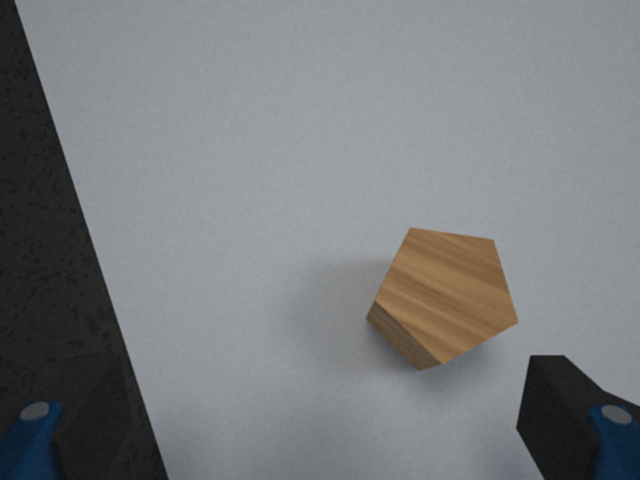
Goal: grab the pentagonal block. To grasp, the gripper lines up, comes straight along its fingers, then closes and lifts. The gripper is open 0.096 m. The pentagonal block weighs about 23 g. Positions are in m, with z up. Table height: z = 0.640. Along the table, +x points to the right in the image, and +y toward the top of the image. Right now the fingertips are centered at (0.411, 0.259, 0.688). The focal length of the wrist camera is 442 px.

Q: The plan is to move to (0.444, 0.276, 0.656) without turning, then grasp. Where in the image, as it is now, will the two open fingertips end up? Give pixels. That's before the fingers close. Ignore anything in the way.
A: (278, 337) and (575, 339)

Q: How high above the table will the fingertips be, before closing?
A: 0.016 m

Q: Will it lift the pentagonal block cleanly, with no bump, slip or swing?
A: Yes
